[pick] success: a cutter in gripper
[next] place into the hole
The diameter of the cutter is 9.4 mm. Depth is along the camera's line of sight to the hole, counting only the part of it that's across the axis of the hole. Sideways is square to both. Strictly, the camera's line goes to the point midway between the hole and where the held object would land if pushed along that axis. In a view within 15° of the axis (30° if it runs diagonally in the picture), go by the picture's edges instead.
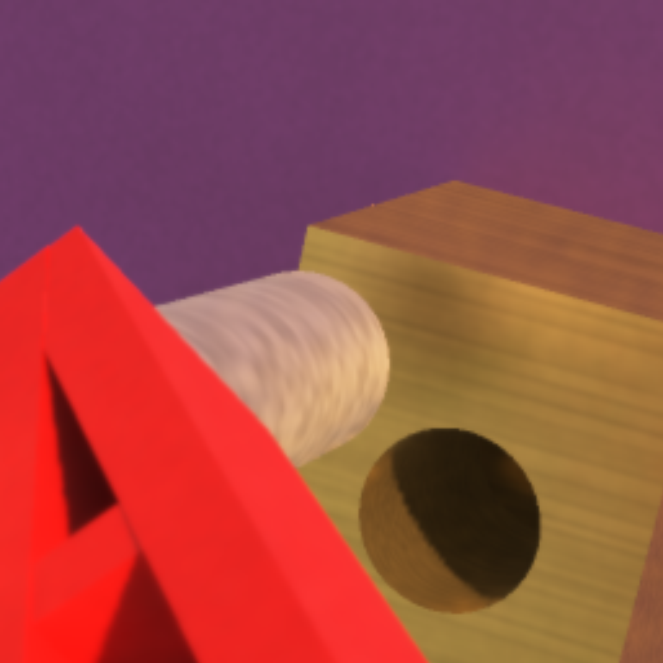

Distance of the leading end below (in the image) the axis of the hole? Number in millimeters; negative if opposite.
-11

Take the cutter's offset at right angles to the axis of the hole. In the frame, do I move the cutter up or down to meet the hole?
down

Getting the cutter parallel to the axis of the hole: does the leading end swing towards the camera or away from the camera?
Towards

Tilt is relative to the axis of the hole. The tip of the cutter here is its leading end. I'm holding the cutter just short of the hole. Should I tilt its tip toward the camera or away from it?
Toward the camera.
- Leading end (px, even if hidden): (303, 361)
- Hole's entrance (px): (448, 521)
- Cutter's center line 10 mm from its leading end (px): (250, 381)
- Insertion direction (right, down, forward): [0.44, -0.21, 0.87]
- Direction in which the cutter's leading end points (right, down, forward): [0.34, -0.16, 0.92]
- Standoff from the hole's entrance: 10 mm
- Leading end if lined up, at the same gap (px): (389, 557)
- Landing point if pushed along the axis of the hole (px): (366, 335)
